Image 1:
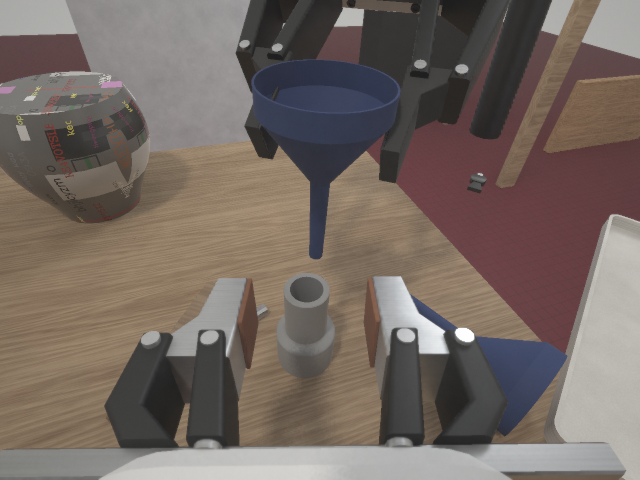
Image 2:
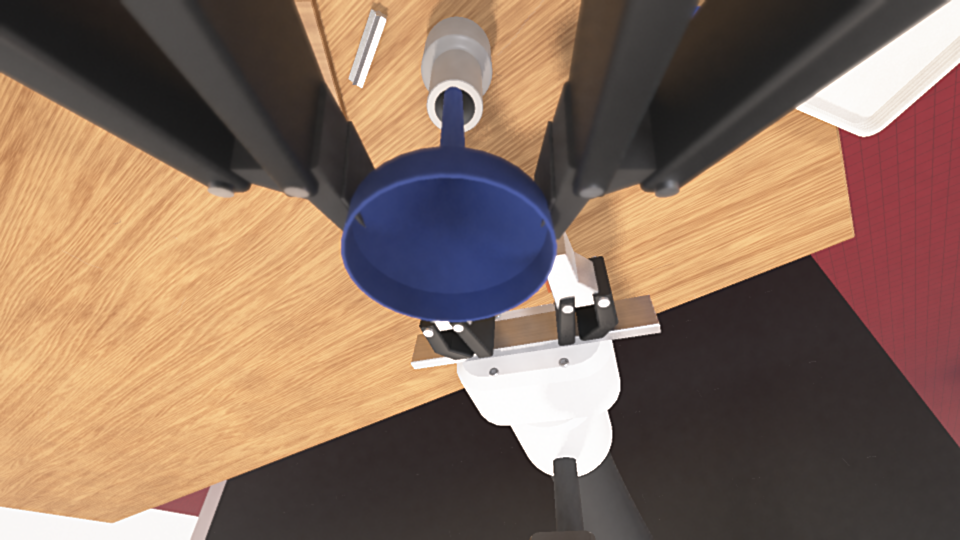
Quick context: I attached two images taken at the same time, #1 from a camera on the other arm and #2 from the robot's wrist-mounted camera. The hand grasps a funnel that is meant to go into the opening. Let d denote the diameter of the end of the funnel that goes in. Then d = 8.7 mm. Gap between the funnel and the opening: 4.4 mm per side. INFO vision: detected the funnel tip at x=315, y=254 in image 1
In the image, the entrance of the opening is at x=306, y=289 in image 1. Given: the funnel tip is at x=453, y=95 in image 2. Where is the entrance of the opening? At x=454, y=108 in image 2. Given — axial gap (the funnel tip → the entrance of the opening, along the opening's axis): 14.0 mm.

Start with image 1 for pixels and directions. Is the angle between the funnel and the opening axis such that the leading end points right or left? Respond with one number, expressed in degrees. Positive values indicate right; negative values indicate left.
-1

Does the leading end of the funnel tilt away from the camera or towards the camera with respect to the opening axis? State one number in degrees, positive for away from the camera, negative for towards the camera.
2

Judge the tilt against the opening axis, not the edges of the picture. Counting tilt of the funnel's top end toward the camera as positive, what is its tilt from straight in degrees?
2°

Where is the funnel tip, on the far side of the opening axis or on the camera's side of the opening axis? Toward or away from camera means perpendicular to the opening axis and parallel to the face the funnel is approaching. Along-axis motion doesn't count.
far side
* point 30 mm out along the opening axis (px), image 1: x=307, y=246
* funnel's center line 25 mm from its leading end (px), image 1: x=318, y=217
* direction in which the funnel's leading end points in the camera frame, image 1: [-0.05, 0.73, 0.68]
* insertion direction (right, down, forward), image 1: [-0.04, 0.75, 0.66]
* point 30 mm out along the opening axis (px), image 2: x=452, y=146
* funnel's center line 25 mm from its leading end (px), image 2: x=452, y=129
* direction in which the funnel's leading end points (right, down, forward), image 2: [-0.03, -0.75, 0.66]
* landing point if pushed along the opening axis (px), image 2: x=454, y=79
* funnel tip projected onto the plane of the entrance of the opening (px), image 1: x=314, y=273
